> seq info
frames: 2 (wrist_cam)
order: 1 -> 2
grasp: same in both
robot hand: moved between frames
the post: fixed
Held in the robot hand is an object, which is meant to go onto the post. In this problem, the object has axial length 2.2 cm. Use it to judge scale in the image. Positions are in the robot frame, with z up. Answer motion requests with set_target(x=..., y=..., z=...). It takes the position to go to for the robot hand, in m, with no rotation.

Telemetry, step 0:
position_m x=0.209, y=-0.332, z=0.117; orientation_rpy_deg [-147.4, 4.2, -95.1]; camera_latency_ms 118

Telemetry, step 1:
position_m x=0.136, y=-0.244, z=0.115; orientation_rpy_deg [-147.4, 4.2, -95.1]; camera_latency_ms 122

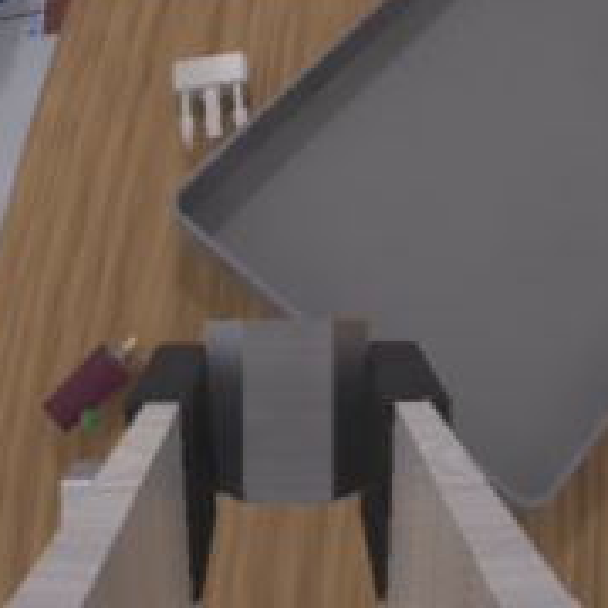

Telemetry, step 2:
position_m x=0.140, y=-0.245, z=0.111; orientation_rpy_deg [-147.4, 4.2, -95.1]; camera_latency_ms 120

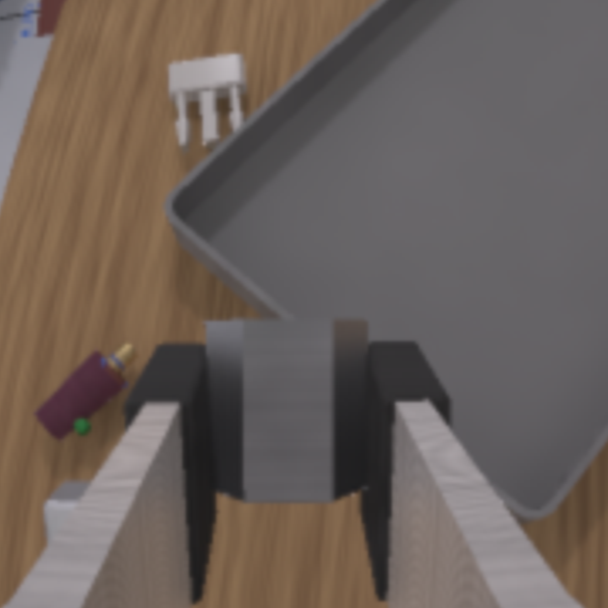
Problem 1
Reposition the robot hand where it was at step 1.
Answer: set_target(x=0.136, y=-0.244, z=0.115)
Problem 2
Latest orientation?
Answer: [-147.4, 4.2, -95.1]
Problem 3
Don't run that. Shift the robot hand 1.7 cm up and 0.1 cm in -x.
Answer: set_target(x=0.139, y=-0.245, z=0.128)
